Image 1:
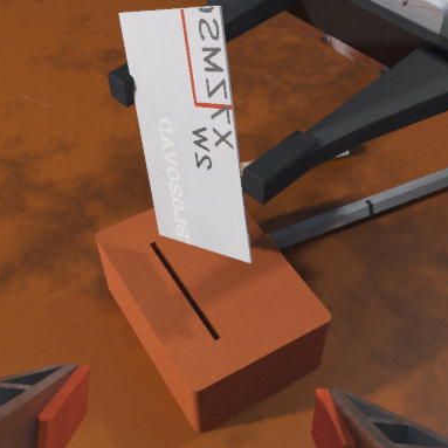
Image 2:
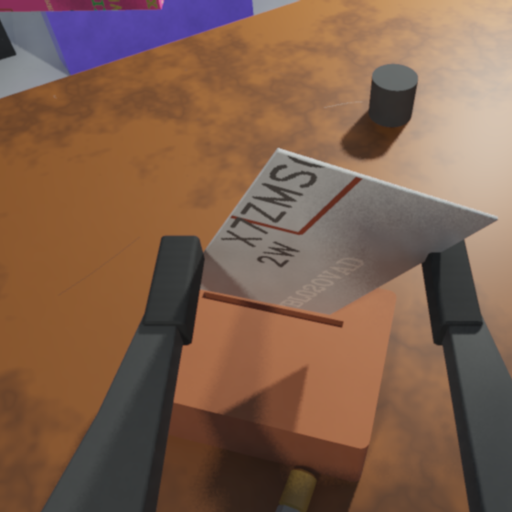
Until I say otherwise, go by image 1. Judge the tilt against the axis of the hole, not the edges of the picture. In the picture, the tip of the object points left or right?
right
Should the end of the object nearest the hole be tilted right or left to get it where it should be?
left
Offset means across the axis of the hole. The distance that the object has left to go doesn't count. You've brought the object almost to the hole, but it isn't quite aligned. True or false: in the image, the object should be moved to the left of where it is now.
True
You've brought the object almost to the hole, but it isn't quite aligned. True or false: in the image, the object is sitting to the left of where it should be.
False
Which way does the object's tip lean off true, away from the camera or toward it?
Toward
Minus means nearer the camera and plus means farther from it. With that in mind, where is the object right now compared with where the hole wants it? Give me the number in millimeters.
+3.9 mm
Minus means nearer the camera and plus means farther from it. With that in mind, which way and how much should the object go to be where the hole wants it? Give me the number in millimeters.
-3.9 mm
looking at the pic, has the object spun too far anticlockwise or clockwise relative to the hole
anticlockwise
